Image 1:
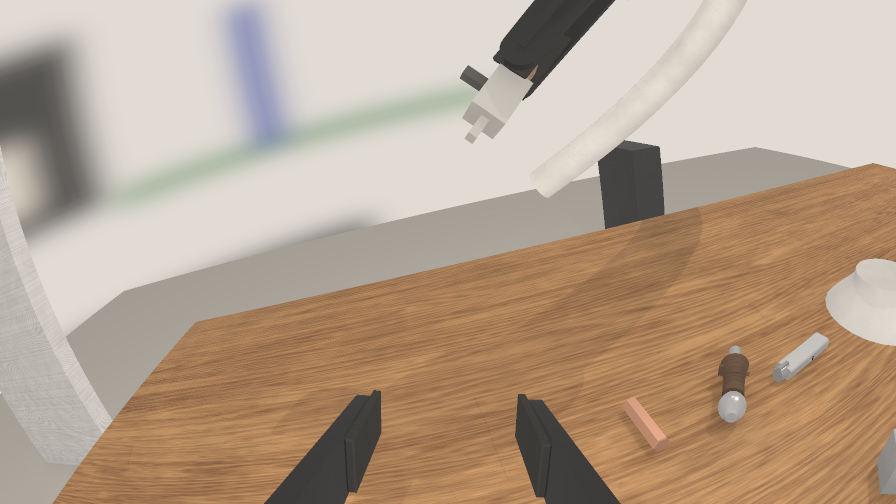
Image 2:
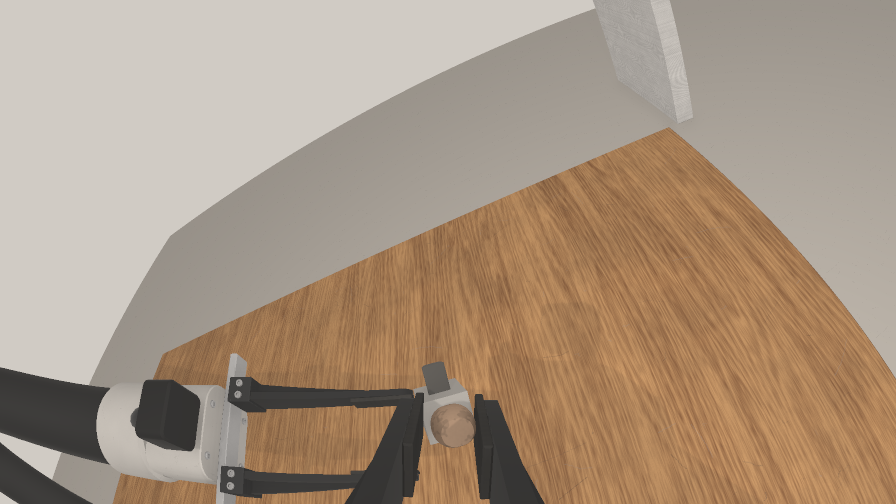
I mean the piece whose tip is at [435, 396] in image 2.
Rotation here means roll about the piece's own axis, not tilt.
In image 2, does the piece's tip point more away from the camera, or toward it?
away

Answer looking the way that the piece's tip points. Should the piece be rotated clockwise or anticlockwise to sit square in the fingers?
clockwise
